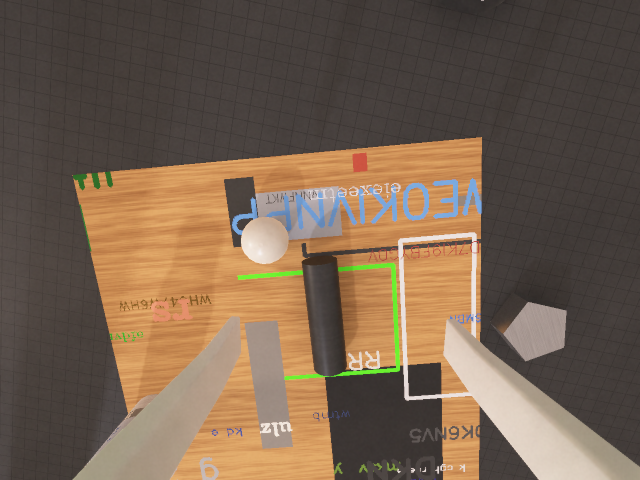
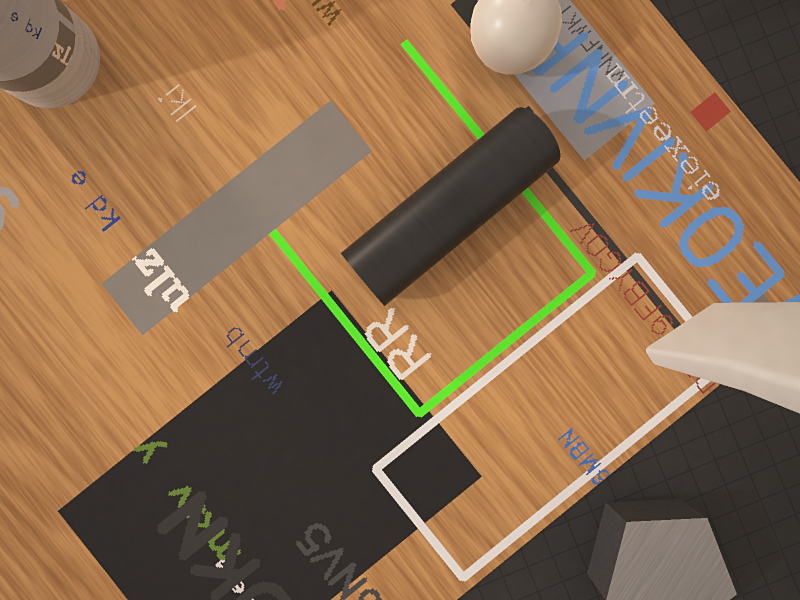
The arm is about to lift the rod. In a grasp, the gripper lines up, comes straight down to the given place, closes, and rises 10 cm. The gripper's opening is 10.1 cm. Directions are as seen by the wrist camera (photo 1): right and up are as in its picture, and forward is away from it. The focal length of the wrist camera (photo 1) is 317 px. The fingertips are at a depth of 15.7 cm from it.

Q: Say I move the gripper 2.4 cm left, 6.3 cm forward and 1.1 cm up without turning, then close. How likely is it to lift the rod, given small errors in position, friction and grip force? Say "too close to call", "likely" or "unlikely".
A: likely

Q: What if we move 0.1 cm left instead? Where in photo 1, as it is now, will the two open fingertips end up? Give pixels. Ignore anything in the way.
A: (237, 335) and (442, 337)

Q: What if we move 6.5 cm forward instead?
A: (263, 307) and (408, 309)

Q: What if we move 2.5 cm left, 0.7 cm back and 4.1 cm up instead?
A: (182, 254) and (397, 256)

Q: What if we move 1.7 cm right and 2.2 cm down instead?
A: (275, 379) and (480, 381)

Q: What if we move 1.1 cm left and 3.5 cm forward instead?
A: (236, 318) and (404, 319)

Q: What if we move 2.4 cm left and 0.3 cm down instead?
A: (192, 342) and (396, 344)

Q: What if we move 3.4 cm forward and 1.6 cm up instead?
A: (254, 290) and (422, 292)
